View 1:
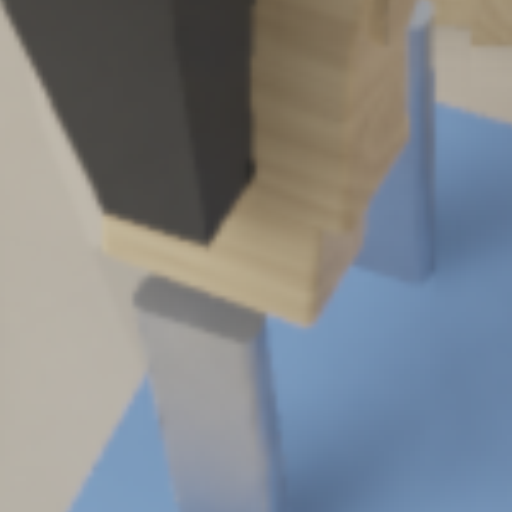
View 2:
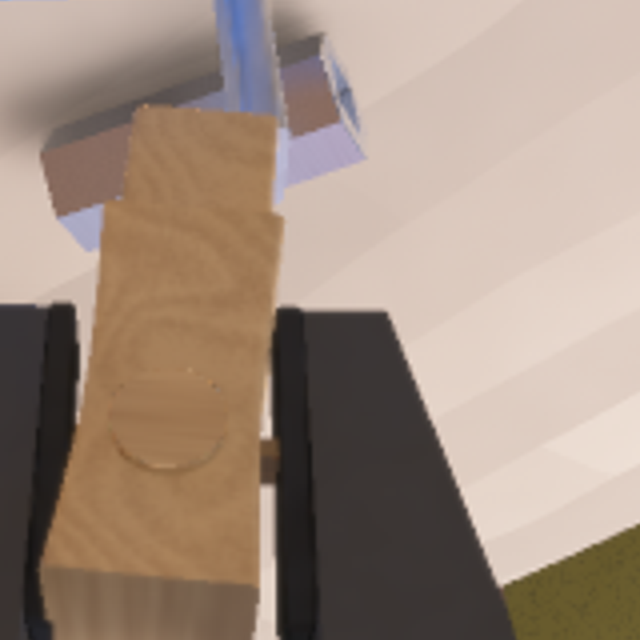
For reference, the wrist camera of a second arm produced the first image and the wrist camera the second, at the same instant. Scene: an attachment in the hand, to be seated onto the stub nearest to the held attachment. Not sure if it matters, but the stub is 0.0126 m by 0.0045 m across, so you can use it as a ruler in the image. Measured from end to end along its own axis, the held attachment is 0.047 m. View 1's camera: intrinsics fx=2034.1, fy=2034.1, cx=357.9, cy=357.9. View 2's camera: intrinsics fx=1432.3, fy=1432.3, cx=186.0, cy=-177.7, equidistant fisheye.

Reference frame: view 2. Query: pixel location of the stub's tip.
(263, 168)

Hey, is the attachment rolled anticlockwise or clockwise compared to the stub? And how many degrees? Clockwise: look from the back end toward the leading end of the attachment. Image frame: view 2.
0°

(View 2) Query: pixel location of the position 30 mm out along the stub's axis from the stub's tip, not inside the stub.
(303, 446)

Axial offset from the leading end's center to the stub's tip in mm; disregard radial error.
2.2 mm

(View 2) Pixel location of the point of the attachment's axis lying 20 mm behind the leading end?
(184, 359)

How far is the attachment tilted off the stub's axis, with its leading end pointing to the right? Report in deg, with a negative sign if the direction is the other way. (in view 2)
9

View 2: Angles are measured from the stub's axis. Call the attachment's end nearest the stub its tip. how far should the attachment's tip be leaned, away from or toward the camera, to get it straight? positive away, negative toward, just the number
-4°

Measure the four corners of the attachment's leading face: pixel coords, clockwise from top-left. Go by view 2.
(135, 101), (279, 112), (266, 257), (137, 246)

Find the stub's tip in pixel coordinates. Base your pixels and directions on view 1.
(199, 307)

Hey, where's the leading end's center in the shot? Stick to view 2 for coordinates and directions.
(204, 184)

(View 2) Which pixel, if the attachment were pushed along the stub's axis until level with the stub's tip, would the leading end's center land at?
(202, 165)

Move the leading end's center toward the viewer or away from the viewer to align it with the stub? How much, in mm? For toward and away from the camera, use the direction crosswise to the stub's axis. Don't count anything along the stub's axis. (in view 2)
1.7 mm away

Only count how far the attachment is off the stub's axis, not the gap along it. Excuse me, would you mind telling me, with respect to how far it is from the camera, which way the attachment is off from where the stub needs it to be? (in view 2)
Too near the camera

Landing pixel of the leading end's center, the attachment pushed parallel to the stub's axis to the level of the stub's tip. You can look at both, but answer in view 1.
(236, 262)

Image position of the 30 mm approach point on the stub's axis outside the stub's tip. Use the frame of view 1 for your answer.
(161, 86)

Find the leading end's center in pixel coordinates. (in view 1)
(234, 248)

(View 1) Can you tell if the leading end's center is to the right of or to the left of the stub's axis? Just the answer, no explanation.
right

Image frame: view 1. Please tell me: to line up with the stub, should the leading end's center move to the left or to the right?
left
